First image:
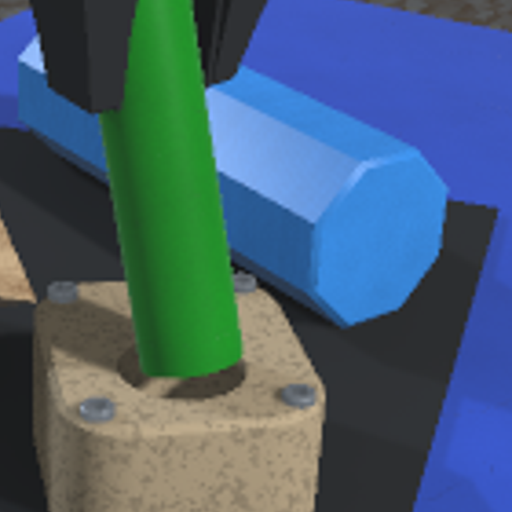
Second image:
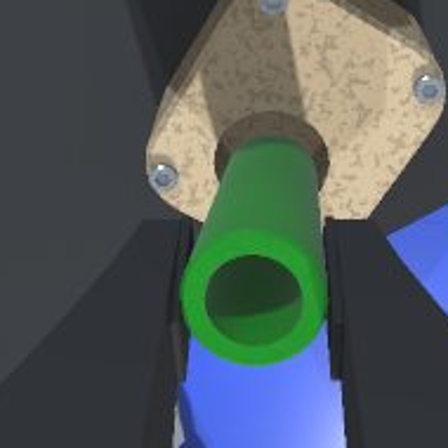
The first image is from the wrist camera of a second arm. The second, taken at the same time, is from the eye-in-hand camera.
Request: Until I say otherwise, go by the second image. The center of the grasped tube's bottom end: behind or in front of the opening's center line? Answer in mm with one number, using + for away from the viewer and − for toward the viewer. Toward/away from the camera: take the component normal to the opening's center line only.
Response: +2.2

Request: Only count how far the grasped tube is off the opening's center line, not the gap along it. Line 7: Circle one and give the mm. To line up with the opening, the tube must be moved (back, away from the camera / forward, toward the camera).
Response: Forward, toward the camera, 2.2 mm

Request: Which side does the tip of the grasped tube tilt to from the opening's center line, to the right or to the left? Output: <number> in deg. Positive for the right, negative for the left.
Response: +2

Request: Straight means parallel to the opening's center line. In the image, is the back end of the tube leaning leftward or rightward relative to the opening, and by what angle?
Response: Leftward, 2°

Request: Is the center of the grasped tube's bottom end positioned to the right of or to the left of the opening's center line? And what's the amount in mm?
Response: left, 0.1 mm

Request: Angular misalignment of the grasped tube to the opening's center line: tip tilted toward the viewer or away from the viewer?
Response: away

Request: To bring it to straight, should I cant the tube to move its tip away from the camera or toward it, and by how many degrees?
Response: Tip toward the camera, 16°
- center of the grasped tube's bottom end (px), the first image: (192, 359)
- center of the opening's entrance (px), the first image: (182, 367)
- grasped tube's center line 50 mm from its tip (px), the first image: (142, 43)
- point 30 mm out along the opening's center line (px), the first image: (193, 192)
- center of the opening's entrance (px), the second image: (271, 163)
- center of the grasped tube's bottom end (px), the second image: (271, 180)
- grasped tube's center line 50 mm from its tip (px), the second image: (257, 271)
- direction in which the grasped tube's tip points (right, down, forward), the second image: [-0.04, -0.07, 1.00]
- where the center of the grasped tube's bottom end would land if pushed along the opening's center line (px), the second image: (271, 174)
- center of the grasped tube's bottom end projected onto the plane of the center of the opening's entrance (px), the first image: (191, 372)

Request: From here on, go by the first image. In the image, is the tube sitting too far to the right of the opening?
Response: Yes
